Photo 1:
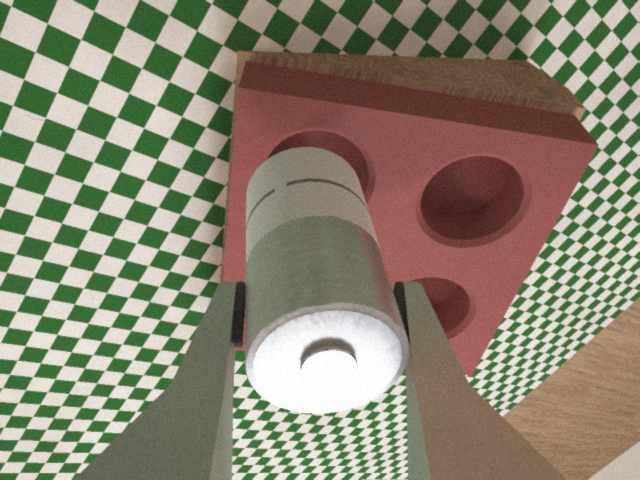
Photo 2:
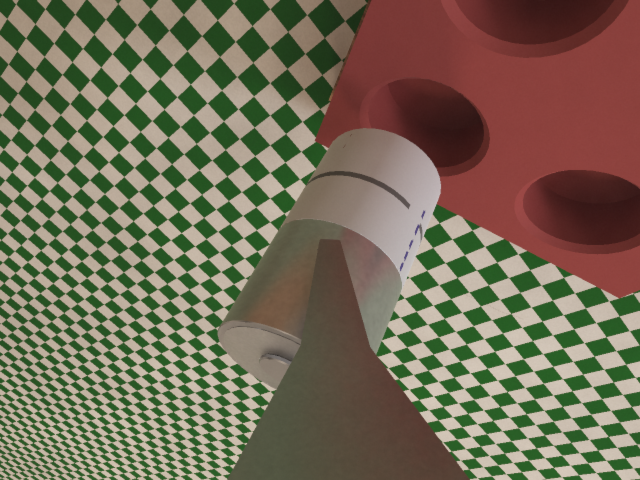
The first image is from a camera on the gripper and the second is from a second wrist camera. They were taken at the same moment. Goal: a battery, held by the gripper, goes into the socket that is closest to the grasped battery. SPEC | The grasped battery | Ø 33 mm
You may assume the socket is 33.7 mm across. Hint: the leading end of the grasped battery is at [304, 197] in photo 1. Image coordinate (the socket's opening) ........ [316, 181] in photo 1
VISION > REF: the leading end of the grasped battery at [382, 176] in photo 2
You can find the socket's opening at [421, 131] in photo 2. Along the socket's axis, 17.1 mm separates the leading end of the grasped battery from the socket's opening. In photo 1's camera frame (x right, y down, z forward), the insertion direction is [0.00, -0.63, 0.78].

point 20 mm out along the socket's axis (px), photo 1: [315, 218]
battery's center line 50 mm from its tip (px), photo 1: [322, 324]
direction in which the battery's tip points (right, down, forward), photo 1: [-0.10, -0.60, 0.79]
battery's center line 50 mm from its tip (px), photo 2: [306, 325]
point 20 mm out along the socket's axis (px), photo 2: [399, 184]
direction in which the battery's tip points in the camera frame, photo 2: [0.40, -0.73, 0.55]
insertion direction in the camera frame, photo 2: [0.39, -0.80, 0.47]
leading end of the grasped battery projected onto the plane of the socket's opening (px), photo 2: [401, 132]
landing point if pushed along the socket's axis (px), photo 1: [305, 166]
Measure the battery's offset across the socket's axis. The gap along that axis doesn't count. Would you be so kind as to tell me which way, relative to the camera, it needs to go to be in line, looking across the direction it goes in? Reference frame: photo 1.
Away from the camera
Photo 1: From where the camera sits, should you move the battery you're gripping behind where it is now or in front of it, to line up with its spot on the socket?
Behind
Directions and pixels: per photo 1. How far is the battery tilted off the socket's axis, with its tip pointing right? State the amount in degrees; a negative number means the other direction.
-6
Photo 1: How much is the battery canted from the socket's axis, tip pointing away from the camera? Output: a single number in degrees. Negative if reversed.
+2
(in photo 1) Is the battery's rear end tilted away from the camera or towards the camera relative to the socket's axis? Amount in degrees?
towards, 2°
